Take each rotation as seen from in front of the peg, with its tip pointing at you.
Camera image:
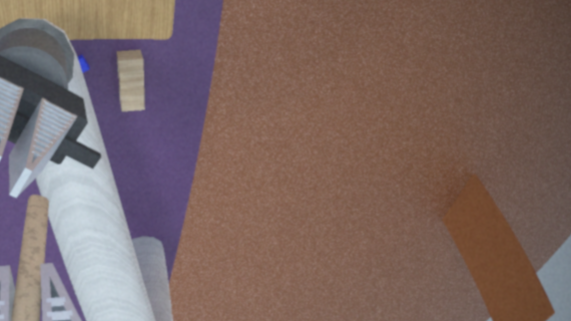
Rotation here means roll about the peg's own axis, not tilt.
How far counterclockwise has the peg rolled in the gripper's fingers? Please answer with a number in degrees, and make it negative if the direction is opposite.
17

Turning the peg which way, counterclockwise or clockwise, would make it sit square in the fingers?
Clockwise
